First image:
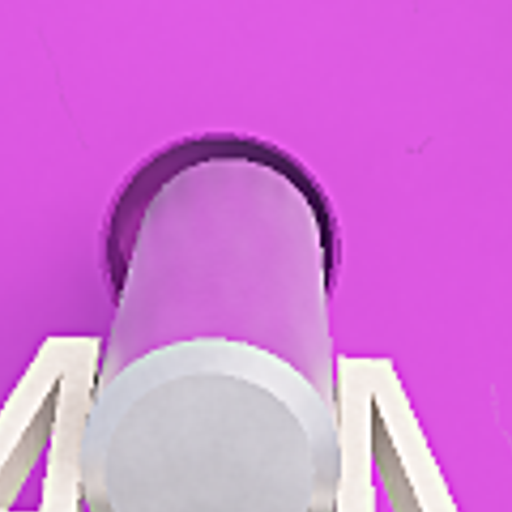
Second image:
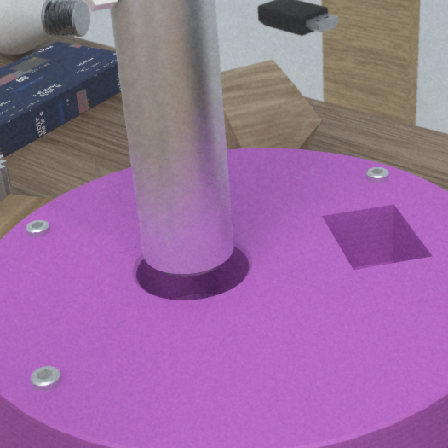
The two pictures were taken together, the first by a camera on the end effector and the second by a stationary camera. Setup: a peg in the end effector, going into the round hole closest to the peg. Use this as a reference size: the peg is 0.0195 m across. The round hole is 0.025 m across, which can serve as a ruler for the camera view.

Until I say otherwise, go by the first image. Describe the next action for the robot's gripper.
It's lined up and straight, so guide it straight in.
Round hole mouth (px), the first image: x=220, y=252
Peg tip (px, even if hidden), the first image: x=229, y=245
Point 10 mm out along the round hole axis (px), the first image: x=218, y=274
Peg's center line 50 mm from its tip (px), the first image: x=218, y=374
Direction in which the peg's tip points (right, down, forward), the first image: [0.02, -0.32, 0.95]
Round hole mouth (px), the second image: x=192, y=265
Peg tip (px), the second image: x=189, y=256
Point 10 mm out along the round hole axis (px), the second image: x=188, y=226
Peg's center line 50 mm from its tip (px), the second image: x=165, y=31
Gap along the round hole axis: 3.5 mm
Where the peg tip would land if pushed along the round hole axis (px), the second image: x=190, y=270
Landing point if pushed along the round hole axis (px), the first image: x=230, y=238
